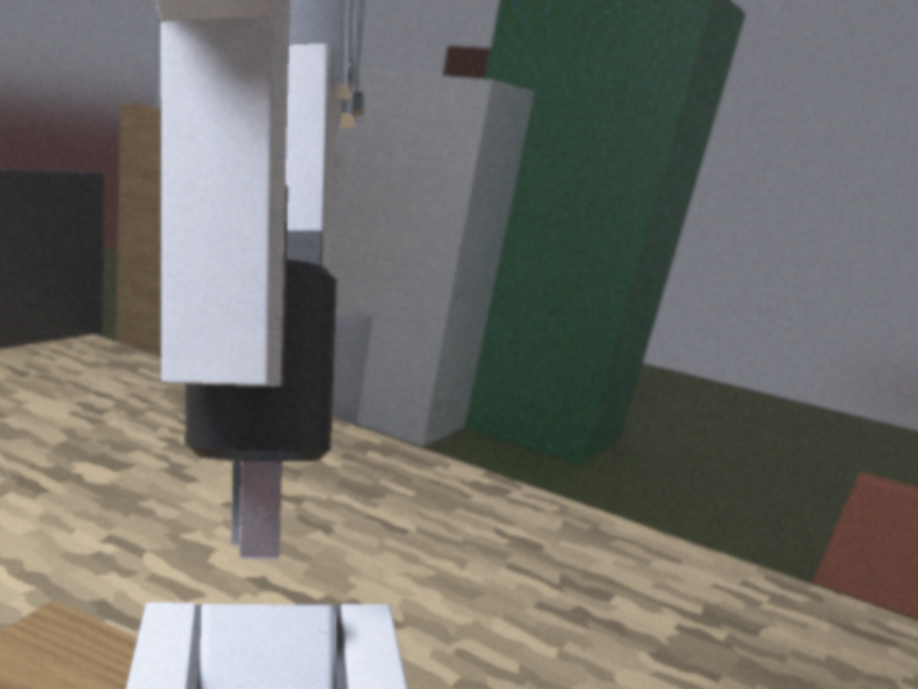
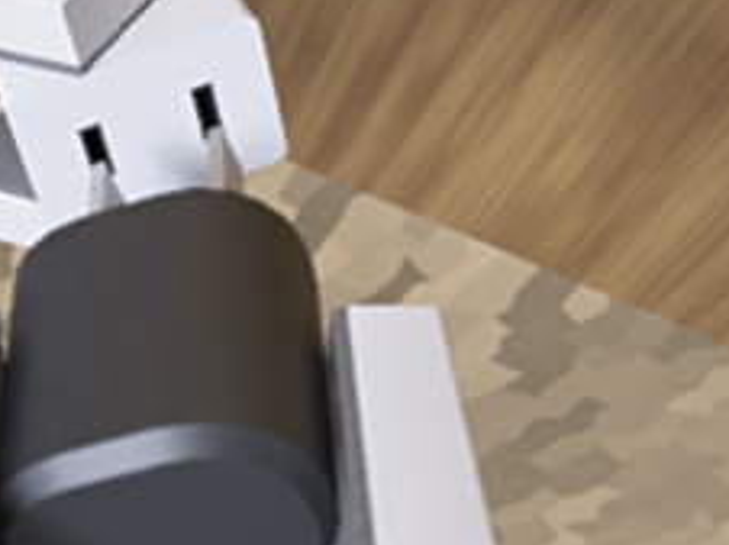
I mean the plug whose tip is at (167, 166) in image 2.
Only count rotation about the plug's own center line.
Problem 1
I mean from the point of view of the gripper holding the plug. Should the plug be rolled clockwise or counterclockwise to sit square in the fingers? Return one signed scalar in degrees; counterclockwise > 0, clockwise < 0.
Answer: -22
